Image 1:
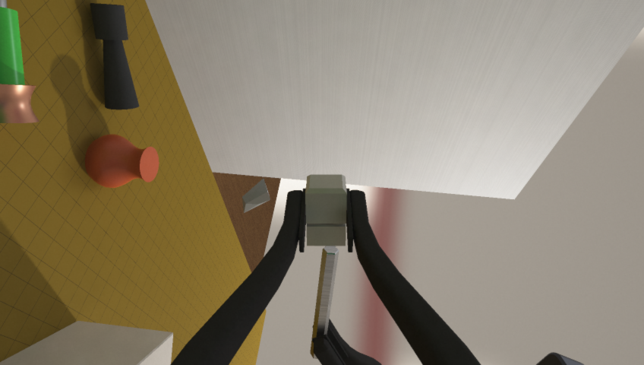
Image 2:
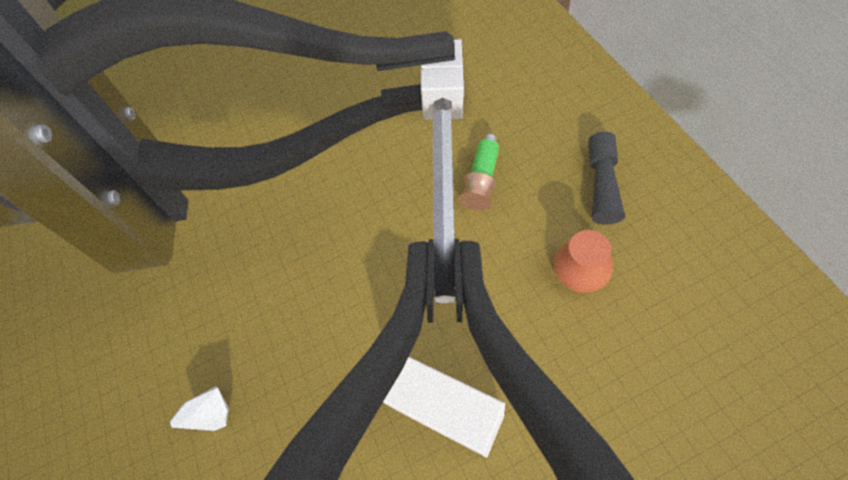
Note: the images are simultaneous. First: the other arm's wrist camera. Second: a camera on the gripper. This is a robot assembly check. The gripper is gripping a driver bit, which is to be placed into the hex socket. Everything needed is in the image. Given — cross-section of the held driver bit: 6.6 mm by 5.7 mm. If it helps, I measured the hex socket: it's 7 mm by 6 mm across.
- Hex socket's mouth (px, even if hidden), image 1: (326,236)
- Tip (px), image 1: (330,249)
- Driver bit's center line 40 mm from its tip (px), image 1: (321,321)
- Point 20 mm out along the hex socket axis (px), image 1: (326,275)
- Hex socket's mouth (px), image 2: (442,104)
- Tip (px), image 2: (441,114)
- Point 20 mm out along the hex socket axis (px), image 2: (443,152)
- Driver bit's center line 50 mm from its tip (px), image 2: (444,259)
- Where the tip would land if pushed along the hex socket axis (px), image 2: (441,101)
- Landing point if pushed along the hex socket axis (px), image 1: (330,236)

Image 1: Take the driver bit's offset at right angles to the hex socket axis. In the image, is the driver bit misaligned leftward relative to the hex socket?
No

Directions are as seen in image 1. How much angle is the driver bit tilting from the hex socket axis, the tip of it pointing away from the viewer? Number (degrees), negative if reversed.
0

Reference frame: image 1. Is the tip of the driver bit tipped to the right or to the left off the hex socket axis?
Right

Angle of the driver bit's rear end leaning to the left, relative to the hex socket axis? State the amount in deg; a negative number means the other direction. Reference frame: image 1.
6

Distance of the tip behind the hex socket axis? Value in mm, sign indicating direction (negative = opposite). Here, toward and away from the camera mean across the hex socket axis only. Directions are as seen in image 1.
-0.3

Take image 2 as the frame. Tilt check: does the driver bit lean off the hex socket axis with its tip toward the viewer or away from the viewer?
Toward

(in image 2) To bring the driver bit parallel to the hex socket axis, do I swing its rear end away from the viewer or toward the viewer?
Toward
